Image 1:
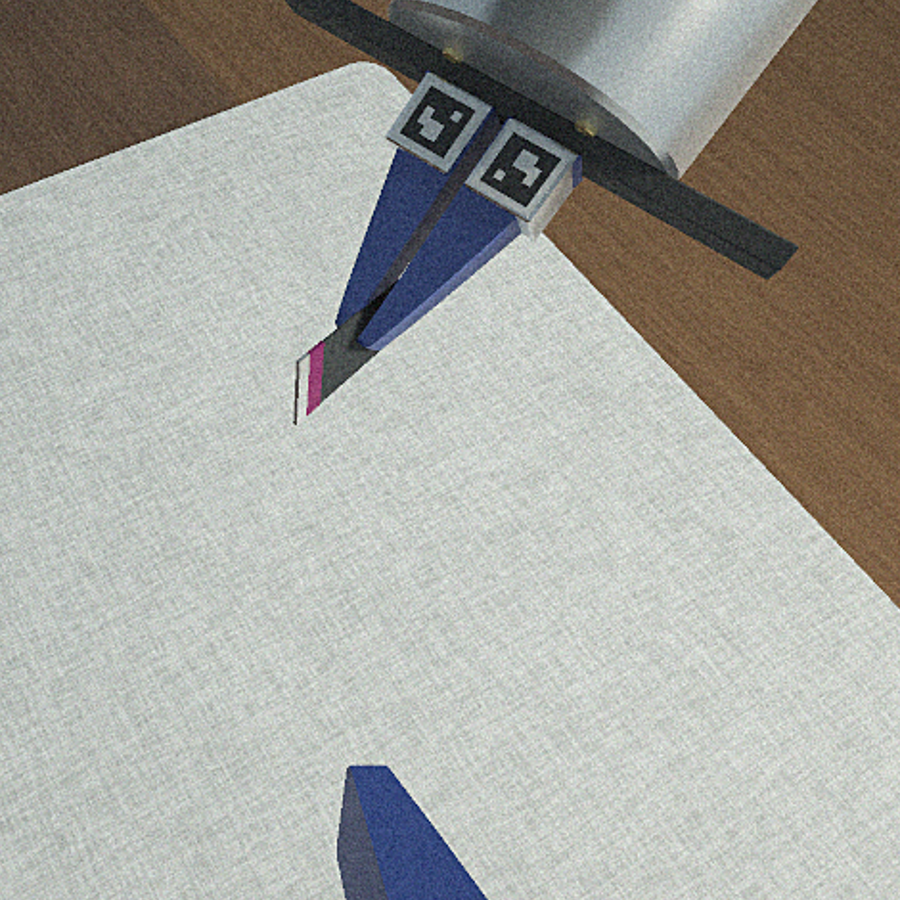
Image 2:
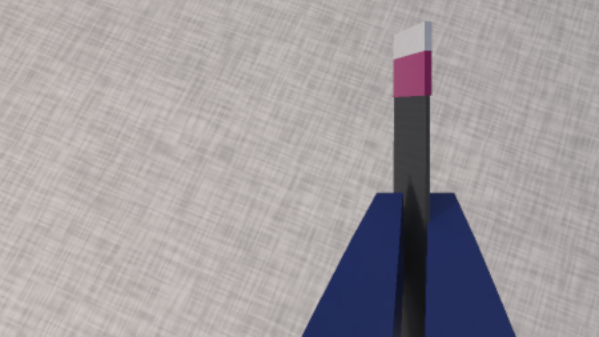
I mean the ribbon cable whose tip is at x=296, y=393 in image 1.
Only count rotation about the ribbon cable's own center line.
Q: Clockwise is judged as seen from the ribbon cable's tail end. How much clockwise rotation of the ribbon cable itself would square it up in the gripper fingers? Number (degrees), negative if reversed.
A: -17.2

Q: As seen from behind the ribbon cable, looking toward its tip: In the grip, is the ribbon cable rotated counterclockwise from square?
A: No

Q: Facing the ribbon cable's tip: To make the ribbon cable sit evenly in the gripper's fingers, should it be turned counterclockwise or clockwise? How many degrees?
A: Clockwise, 17.2°
